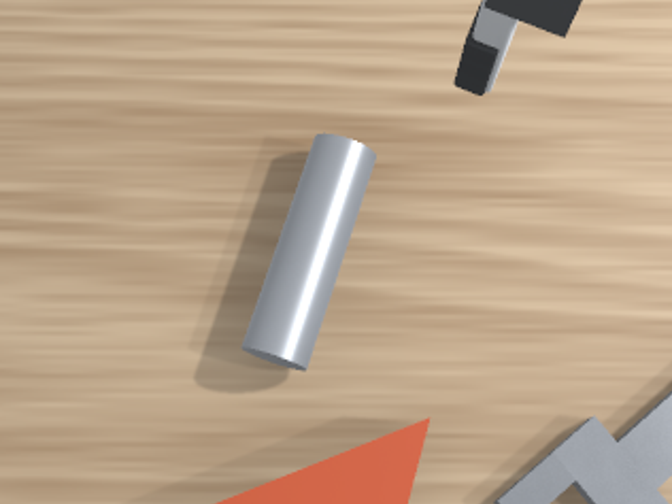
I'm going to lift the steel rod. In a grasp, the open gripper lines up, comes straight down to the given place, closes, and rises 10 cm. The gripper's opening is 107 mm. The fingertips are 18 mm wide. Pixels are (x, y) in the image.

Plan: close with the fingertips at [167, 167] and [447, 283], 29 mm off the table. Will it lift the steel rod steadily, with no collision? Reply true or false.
false
